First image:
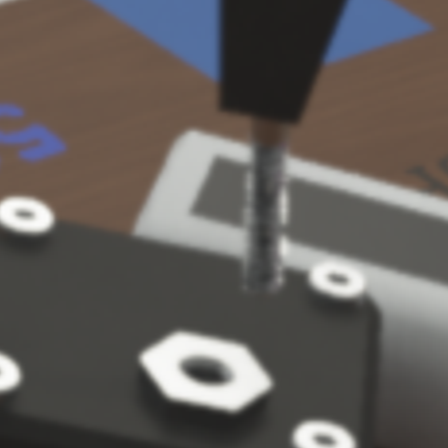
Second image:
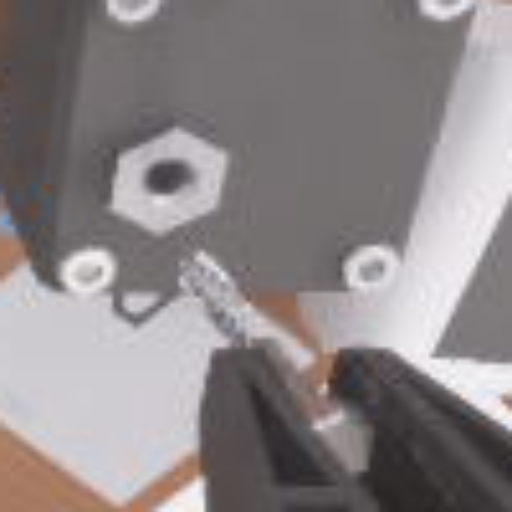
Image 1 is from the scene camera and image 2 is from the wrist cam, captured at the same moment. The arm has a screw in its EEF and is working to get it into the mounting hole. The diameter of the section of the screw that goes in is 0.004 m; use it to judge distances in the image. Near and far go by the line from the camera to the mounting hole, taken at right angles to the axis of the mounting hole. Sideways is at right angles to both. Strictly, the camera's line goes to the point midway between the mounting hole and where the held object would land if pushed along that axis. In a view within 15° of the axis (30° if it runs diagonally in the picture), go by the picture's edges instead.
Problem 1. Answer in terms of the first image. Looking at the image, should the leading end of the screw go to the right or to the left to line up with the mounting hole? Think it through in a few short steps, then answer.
Tip at [261, 286], mounting hole at [206, 370]
Gap along the axis ≈ 11.1 mm
Pushed straight in, it lands at [242, 379]
Its miss has a component of 36.7 px to the right
Scale that way ≈ 9.85 px/mm
Offset = 36.7 / 9.85 = 3.7 mm
Answer: Left

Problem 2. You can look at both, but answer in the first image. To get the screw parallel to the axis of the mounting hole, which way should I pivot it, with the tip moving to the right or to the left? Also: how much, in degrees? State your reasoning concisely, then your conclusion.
Tip at [261, 286]
10 mm back along its center line: [266, 199]
If it were straight, that would be at [280, 201]
The difference has a component of 14.0 px to the left
At about 10.04 px/mm, that's 14.0 / 10.04 = 1.4 mm
Its tail end leans asin(1.4 / 10) = 8° that way, so its tip points to the right
Answer: 8 degrees left

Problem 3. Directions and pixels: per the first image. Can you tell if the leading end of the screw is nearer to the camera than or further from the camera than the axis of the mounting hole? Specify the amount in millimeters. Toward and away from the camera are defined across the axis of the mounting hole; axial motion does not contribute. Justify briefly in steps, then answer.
The first image: tip at [261, 286], mounting hole at [206, 370]
The second image: tip at [195, 270], mounting hole at [168, 182]
Let g be the gap along the axis, d the offset away from the first image's camera, and s the offset to the right in the first image
s ≈ 3.7 mm
In the first image it looks 9.4 mm out along the axis: 0.85 g + 0.52 d = 9.4
In the second image it looks -2.3 mm across the axis (right is positive): 0.8 d - 0.6 s = -2.3
Solving: g = 11.1 mm, d = -0.1 mm
Answer: 0.1 mm nearer

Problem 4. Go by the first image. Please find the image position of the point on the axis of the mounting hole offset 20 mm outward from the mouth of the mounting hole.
[241, 202]

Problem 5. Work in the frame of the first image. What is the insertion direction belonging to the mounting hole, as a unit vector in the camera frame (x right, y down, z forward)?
[-0.15, 0.92, 0.37]

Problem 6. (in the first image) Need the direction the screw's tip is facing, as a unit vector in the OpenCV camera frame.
[-0.01, 0.93, 0.36]

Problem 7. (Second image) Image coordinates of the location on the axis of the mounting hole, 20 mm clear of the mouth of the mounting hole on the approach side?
[236, 291]

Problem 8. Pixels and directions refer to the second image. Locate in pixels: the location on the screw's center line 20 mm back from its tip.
[275, 372]

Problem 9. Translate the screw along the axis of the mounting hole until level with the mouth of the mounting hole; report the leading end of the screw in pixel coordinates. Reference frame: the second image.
[161, 211]

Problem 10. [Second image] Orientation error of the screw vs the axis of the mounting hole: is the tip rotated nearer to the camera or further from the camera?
Further

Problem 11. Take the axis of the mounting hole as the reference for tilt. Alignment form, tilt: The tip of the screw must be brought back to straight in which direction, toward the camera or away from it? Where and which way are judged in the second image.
The tip must be brought back 7° toward the camera.

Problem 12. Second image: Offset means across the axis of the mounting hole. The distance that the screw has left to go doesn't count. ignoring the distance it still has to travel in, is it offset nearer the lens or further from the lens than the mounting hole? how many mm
further from the lens, 3.0 mm

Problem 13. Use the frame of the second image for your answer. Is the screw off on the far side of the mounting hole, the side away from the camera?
Yes
